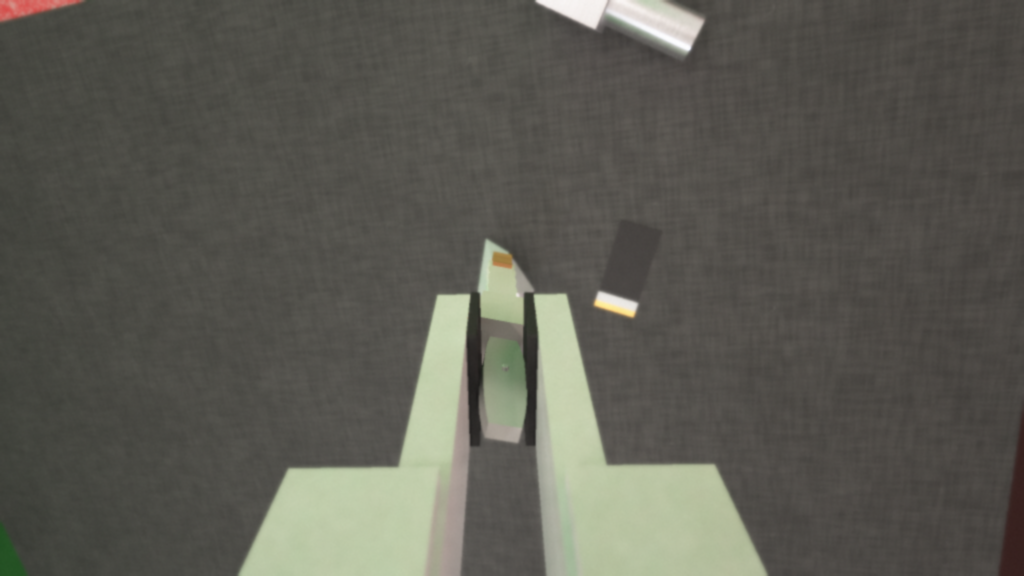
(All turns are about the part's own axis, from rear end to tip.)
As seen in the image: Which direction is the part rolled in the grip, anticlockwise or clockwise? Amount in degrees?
Clockwise, 12.1°
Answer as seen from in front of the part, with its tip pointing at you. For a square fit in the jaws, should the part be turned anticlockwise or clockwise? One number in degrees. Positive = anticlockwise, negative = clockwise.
-12.1
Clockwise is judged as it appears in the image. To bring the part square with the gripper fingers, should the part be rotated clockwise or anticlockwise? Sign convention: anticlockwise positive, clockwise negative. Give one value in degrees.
12.1
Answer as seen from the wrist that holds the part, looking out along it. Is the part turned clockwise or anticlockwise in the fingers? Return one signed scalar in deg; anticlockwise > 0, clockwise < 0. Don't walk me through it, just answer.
-12.1
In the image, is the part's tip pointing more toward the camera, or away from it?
Away
